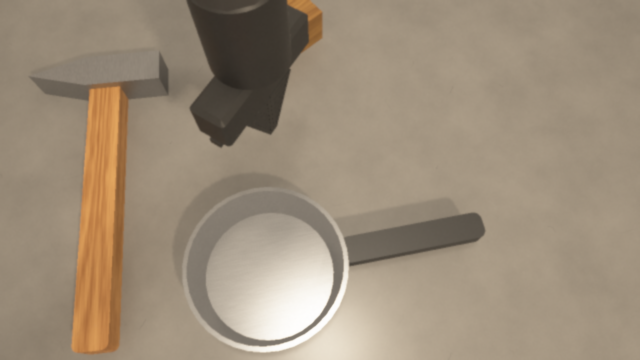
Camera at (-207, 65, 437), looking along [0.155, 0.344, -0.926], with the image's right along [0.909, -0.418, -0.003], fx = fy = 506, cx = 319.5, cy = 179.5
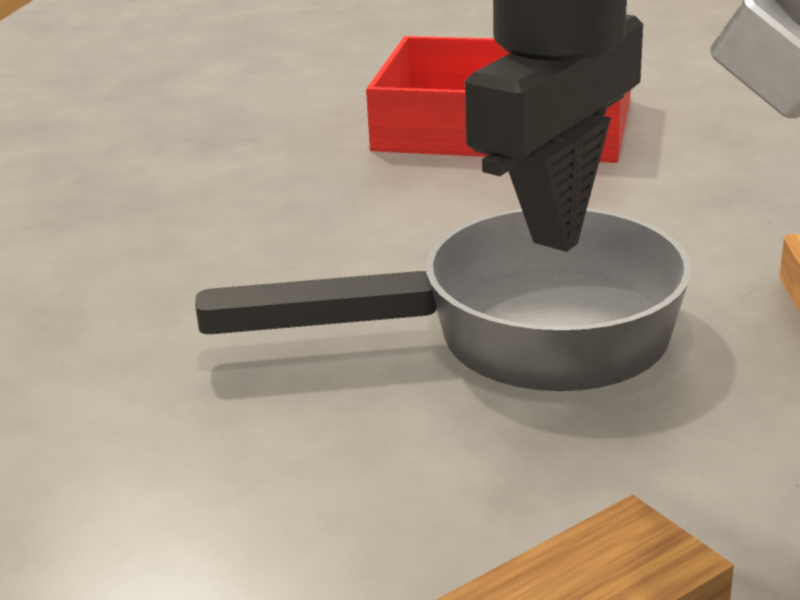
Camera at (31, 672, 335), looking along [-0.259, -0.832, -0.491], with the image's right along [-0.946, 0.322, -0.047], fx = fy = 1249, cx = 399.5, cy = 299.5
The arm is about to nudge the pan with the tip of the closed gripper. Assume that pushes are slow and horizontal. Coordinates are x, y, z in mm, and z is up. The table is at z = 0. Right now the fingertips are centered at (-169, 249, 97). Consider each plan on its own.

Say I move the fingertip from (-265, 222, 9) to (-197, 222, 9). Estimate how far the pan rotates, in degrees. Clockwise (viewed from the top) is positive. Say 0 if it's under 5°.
34

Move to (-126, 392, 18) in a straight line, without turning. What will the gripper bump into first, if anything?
The block

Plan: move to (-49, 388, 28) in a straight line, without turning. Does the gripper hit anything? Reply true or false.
true
